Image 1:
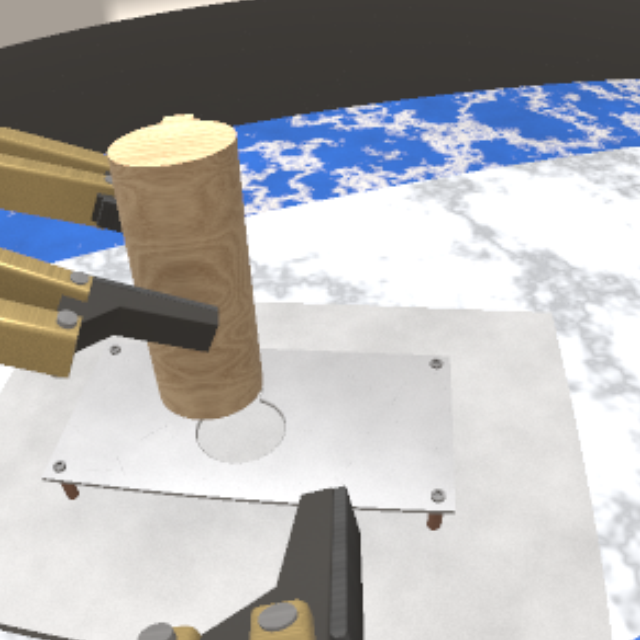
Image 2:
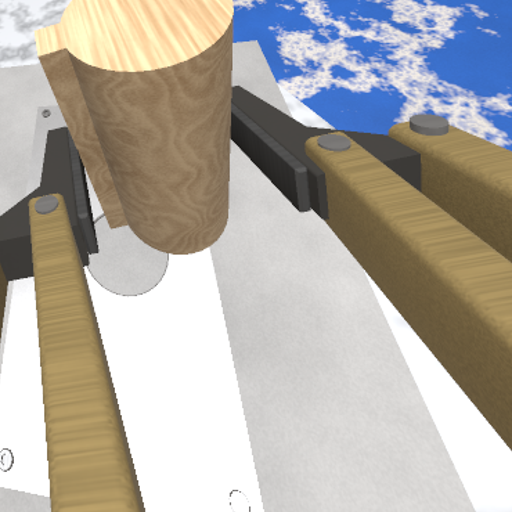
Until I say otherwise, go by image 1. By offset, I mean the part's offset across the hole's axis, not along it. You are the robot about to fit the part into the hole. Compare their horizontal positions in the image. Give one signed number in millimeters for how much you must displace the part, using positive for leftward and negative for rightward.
-6.7 mm

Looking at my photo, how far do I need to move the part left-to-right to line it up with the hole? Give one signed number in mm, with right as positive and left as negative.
+6.7 mm

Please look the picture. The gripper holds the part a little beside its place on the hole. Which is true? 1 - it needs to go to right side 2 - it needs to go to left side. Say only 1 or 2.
1

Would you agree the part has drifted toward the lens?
Yes

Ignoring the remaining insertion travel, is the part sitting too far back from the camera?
No.

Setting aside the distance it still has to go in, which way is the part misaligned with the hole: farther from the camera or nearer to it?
Nearer

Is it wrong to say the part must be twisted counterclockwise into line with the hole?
Yes

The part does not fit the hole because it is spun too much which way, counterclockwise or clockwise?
counterclockwise

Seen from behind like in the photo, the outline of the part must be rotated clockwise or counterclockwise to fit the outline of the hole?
clockwise

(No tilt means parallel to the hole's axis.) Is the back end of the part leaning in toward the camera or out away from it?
away

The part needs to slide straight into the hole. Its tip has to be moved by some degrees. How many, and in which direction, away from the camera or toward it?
3 degrees, away from the camera.

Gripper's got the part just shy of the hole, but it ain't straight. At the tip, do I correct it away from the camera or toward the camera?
Away
